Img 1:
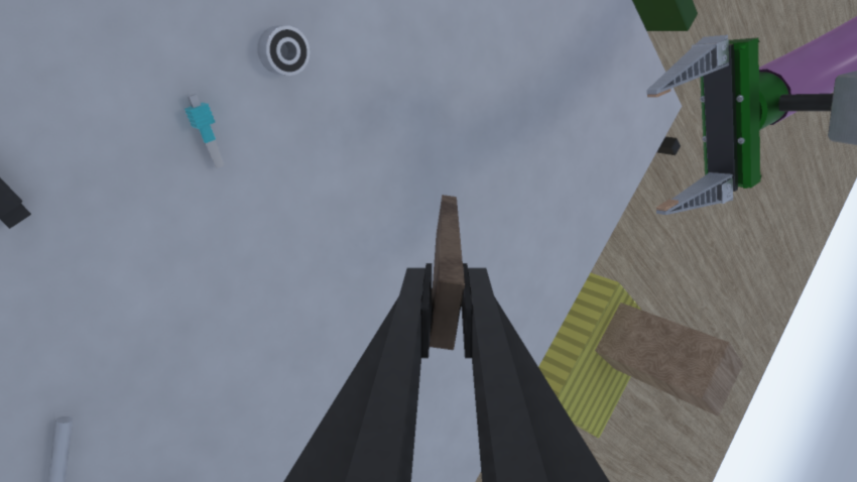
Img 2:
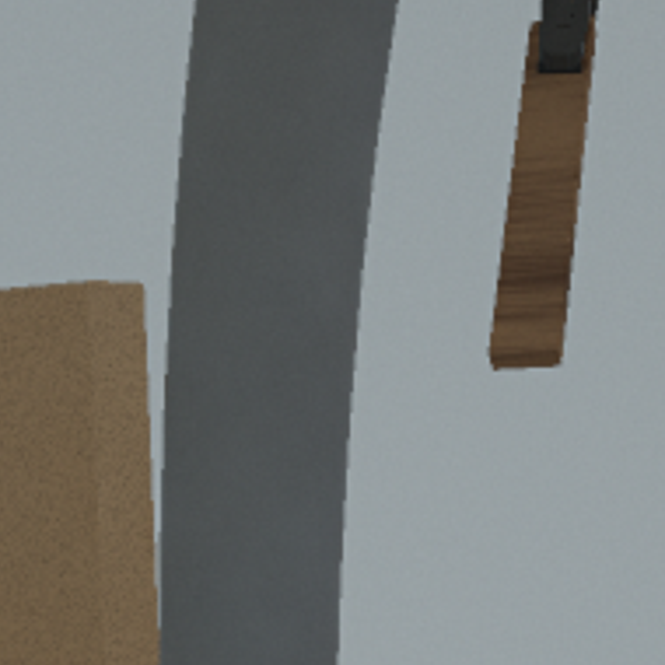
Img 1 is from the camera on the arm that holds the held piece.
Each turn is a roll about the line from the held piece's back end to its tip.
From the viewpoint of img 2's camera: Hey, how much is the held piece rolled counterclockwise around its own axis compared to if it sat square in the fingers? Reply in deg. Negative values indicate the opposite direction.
8
